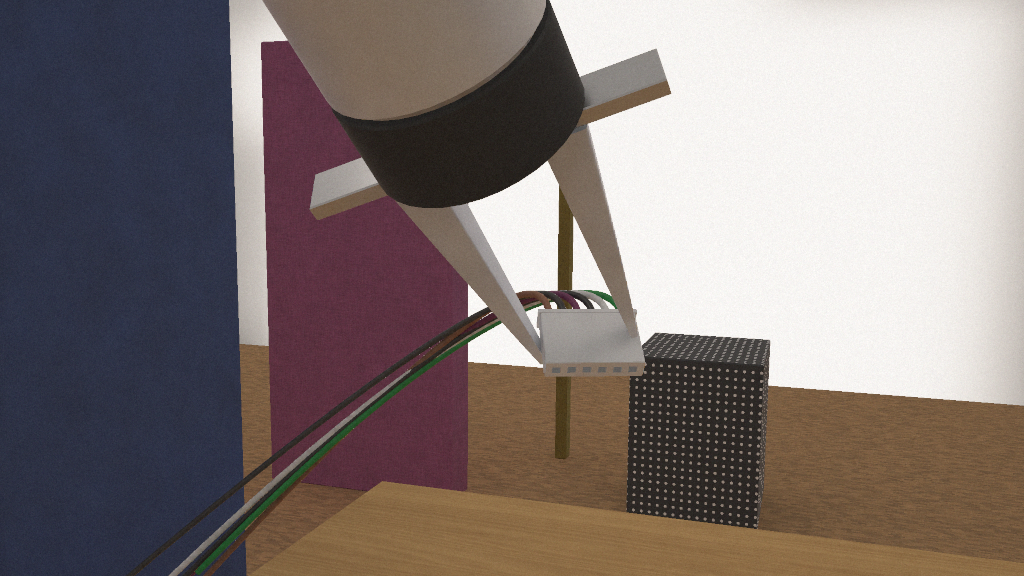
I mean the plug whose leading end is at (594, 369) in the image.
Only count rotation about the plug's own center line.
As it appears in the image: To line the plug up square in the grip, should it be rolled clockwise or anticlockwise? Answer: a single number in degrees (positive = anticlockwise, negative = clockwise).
+25
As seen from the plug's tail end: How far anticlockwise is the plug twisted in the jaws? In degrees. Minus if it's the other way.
+25
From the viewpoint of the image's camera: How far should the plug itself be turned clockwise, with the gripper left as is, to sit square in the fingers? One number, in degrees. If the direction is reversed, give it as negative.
-25
